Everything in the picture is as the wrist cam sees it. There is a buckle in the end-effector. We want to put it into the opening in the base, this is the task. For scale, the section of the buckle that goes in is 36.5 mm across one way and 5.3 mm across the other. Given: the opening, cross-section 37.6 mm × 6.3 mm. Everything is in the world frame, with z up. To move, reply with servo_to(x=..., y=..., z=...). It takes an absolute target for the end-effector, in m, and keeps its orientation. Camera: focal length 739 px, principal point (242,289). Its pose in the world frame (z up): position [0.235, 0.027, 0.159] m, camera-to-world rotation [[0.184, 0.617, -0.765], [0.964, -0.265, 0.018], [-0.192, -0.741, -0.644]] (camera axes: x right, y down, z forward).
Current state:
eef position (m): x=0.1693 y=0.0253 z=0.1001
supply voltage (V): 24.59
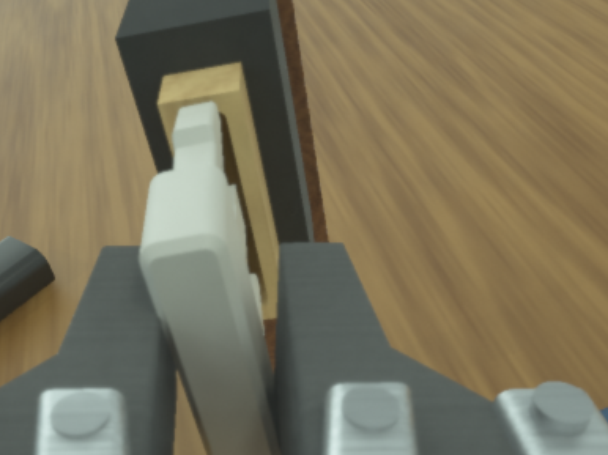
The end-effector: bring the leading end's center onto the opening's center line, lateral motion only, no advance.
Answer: servo_to(x=0.1693, y=0.0254, z=0.0953)
